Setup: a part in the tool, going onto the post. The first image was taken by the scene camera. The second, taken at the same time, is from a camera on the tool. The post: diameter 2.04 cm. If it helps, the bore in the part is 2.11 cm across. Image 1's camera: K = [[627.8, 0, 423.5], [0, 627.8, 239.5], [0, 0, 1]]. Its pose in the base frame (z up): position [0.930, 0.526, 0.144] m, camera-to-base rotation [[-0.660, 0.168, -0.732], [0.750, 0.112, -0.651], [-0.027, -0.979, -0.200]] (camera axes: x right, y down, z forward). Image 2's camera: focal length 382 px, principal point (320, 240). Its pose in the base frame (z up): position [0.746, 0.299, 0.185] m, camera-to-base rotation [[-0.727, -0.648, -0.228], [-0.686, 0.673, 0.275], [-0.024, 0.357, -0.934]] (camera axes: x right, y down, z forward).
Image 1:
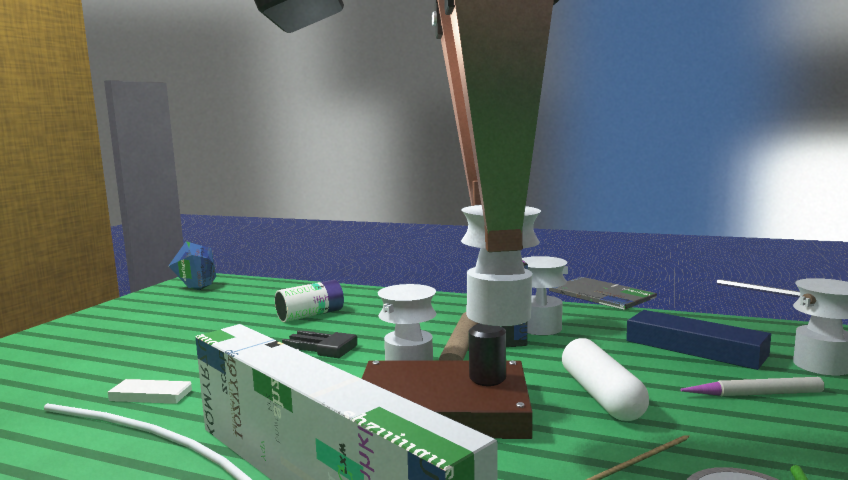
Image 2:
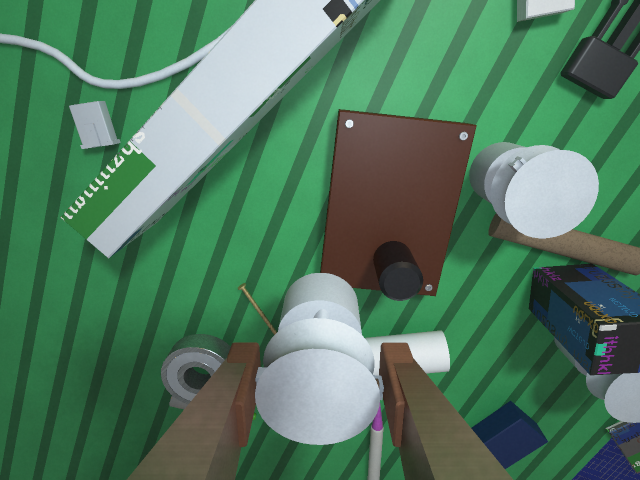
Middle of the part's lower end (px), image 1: (498, 315)
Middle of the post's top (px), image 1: (487, 327)
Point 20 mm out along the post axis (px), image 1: (487, 292)
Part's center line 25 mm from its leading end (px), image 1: (499, 265)
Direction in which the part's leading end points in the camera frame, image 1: [0.00, 0.98, 0.20]
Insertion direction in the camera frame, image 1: [0.03, 0.98, 0.20]
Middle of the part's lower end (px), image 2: (320, 305)
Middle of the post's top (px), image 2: (401, 283)
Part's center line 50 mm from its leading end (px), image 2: (317, 396)
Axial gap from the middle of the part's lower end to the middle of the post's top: 19.0 mm
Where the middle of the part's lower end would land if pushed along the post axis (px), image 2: (321, 284)
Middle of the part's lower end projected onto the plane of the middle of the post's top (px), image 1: (498, 353)

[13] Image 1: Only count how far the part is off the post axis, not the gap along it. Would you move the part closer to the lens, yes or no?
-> No

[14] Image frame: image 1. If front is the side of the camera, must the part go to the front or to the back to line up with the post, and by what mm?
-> To the back, 36.4 mm.
